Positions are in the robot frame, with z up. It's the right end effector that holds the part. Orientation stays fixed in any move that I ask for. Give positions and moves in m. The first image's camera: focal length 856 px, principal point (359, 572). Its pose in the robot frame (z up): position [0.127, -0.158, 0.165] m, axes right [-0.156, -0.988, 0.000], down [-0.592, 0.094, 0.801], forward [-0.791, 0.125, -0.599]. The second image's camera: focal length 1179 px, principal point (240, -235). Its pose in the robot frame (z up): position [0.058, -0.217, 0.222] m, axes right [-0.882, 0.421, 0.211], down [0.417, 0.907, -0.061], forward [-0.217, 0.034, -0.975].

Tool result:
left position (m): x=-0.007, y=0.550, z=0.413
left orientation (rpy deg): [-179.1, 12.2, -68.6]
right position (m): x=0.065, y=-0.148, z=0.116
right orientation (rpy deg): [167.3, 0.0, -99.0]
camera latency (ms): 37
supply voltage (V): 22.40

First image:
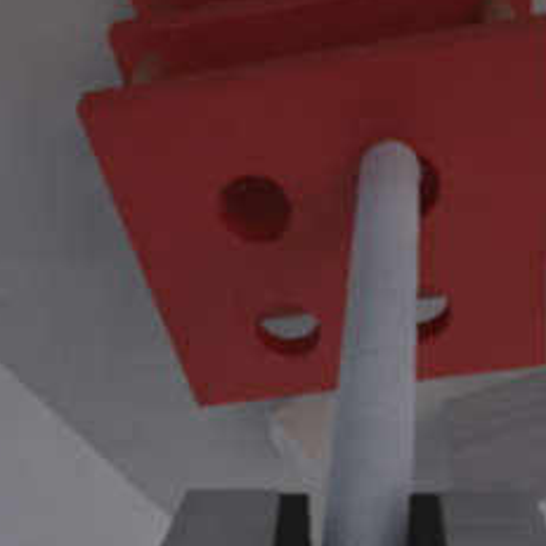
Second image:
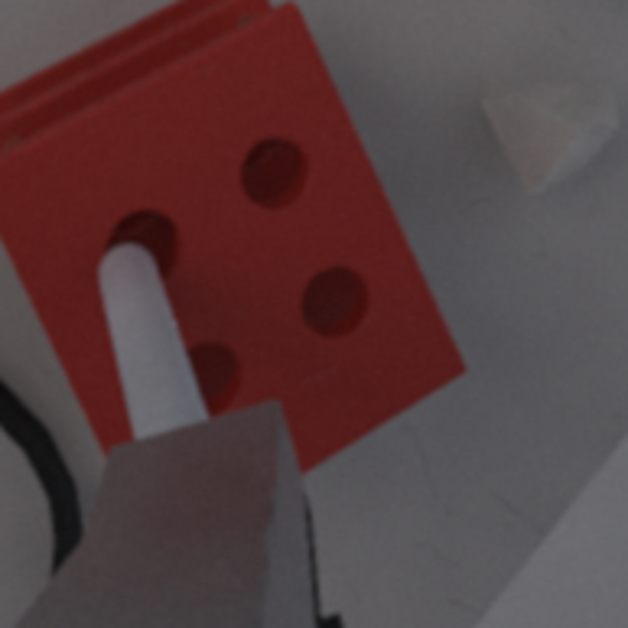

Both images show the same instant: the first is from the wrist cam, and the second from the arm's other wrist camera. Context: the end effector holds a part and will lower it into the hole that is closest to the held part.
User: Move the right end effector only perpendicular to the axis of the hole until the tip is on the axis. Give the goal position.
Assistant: x=0.061, y=-0.149, z=0.116
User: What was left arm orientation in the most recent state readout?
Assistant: [-179.1, 12.2, -68.6]
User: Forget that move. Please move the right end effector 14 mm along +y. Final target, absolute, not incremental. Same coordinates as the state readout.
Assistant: x=0.065, y=-0.134, z=0.116
